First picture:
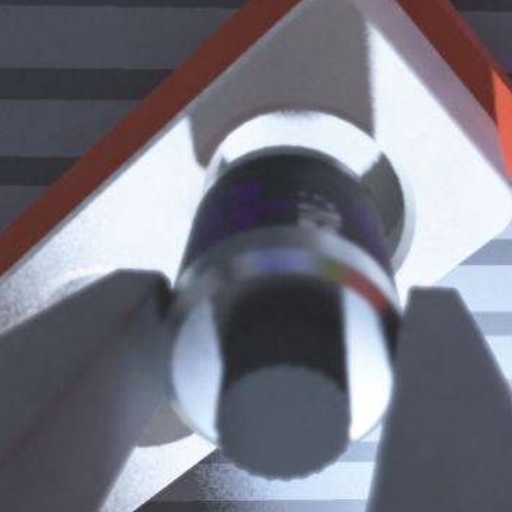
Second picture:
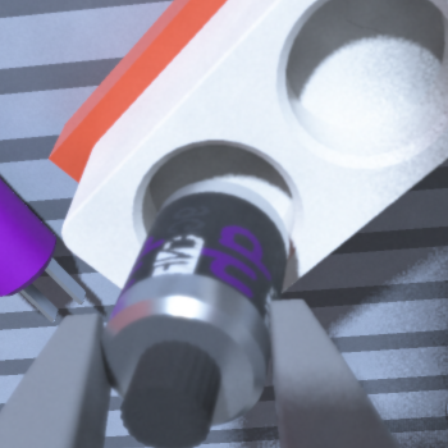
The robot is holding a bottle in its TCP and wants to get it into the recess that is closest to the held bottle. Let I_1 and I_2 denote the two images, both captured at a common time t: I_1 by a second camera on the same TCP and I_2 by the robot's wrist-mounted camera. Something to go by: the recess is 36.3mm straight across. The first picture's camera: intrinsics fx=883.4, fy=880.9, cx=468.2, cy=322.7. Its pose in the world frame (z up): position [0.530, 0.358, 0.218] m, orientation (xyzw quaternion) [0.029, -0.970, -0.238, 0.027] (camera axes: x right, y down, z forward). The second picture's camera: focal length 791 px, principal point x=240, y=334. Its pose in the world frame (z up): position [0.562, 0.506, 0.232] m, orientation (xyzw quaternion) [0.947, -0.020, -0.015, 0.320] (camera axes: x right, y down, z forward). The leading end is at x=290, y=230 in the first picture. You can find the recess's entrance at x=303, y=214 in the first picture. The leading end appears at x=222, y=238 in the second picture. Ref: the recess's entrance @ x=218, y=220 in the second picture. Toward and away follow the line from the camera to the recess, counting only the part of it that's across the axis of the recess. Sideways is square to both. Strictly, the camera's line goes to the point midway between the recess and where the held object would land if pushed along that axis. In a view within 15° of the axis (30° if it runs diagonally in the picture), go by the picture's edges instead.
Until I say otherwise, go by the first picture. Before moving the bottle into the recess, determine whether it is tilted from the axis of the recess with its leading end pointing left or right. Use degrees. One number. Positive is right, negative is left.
-7
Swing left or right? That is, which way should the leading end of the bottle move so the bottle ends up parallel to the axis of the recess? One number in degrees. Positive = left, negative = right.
-7
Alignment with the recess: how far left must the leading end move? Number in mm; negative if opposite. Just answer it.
-1.1
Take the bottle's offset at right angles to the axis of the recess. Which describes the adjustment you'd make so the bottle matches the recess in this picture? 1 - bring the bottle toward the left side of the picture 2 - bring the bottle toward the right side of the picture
2
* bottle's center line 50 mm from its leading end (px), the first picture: x=286, y=382
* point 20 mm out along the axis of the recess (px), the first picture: x=286, y=259
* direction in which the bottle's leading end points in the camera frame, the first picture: [-0.17, -0.46, 0.87]
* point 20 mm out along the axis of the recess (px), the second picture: x=214, y=266
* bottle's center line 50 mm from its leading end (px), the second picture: x=176, y=384
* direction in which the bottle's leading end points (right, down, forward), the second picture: [0.14, -0.61, 0.78]
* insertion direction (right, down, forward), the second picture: [0.02, -0.61, 0.79]
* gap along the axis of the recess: 8.0 mm
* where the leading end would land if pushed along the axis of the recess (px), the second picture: x=223, y=220
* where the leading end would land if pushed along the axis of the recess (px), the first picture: x=296, y=213
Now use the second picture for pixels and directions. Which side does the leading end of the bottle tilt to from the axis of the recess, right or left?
right
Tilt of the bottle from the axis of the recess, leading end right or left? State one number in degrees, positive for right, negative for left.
7
